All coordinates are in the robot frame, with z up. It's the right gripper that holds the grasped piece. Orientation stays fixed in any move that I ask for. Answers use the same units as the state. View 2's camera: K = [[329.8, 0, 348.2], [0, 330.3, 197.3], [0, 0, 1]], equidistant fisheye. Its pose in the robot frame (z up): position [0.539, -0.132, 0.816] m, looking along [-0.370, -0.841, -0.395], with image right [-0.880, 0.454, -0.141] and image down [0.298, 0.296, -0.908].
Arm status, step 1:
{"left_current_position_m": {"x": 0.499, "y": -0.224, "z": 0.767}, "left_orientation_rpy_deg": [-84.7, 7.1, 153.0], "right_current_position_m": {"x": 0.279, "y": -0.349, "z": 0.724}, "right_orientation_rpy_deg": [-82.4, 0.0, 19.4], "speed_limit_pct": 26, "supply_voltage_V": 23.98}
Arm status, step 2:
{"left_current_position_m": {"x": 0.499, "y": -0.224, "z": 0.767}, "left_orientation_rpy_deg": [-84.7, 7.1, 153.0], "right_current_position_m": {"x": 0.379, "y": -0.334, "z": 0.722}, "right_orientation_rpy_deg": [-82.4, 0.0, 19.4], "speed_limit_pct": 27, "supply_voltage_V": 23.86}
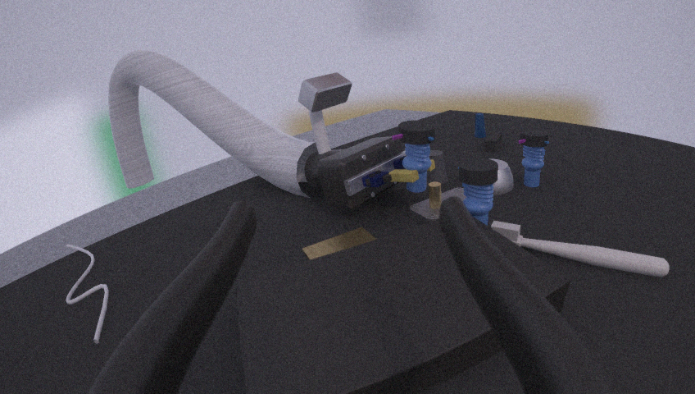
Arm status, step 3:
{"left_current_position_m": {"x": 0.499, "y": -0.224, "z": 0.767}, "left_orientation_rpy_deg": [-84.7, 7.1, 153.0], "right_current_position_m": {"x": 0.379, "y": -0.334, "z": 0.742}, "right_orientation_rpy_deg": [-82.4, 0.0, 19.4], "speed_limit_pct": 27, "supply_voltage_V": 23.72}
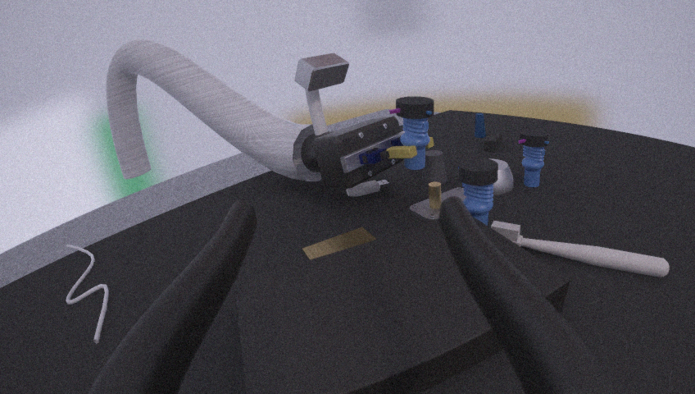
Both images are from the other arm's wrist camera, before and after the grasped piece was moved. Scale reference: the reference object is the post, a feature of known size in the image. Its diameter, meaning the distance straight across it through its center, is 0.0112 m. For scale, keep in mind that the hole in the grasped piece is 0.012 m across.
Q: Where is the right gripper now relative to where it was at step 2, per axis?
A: {"x": 0.000, "y": 0.000, "z": 0.020}
